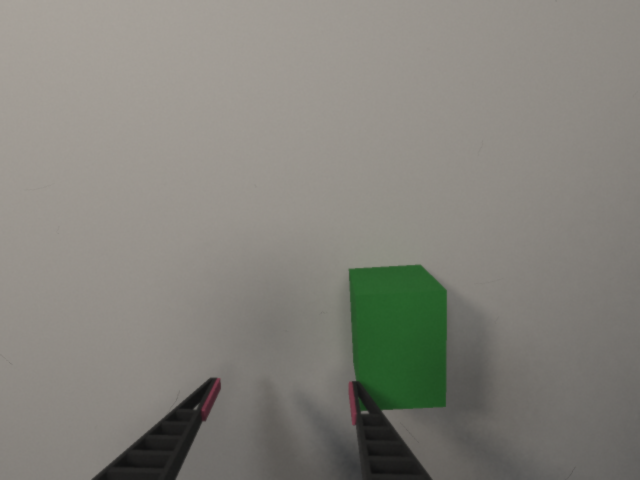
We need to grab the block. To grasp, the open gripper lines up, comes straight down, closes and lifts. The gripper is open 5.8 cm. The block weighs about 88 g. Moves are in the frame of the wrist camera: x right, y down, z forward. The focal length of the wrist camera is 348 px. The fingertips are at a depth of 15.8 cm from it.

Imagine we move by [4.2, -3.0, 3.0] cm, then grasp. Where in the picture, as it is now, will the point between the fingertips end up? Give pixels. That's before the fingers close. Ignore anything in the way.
[367, 306]

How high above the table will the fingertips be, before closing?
1.0 cm

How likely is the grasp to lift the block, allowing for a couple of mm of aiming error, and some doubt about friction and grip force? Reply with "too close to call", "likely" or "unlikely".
unlikely

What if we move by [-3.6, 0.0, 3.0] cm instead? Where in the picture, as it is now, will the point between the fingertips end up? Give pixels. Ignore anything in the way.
[223, 361]

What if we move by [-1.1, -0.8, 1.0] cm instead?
[264, 358]
